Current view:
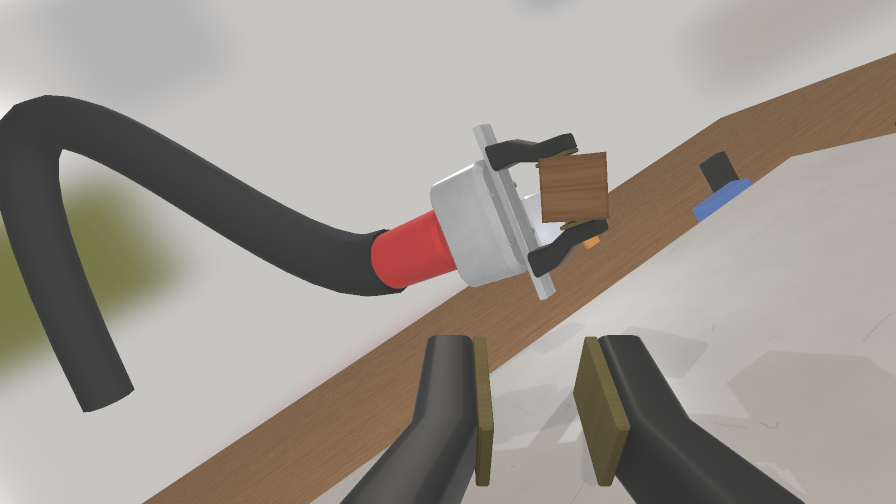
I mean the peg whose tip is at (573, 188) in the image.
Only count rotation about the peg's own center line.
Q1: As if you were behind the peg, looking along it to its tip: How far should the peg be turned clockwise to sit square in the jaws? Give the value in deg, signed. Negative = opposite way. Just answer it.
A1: +18
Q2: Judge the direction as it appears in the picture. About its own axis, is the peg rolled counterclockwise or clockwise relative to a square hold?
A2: clockwise
